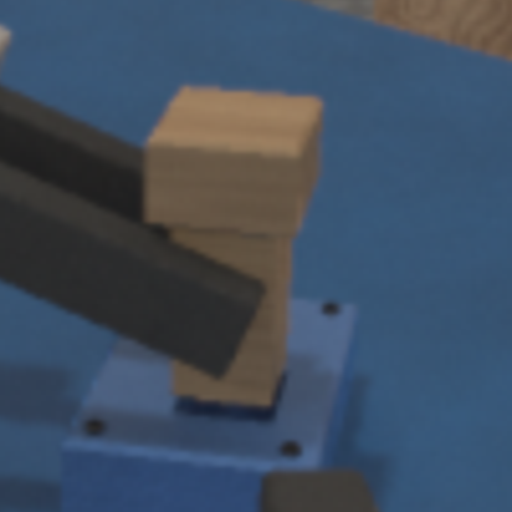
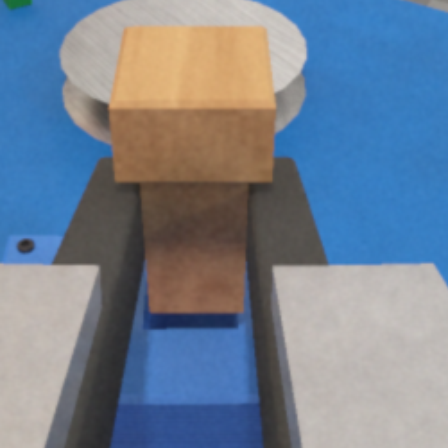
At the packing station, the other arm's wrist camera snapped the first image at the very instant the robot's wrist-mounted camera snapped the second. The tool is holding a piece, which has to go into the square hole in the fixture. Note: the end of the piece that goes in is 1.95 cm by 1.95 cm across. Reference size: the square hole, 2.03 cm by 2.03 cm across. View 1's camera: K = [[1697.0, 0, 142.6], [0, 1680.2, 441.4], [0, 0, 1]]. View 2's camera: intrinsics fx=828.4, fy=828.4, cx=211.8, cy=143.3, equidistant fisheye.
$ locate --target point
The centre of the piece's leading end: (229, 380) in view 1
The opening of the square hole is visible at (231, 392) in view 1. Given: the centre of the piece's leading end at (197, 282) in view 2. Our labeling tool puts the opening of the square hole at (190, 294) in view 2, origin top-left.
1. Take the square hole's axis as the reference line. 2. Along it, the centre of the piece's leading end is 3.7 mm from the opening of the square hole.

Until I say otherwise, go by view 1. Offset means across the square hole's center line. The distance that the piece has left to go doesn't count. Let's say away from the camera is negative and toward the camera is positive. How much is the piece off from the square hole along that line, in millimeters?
+1.5 mm

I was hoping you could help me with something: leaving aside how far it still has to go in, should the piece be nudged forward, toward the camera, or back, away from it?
back

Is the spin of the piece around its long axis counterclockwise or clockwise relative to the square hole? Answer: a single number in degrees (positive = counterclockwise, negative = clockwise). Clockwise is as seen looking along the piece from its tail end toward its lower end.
-1
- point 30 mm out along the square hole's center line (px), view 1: (234, 258)
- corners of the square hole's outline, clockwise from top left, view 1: (191, 363), (288, 373), (273, 424), (171, 412)
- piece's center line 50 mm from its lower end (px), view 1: (236, 146)
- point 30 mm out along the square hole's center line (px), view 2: (187, 189)
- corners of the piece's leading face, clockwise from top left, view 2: (159, 255), (235, 255), (237, 312), (155, 311)
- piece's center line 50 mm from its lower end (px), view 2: (194, 88)
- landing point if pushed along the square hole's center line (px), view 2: (197, 294)
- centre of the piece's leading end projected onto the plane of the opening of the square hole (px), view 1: (229, 396)
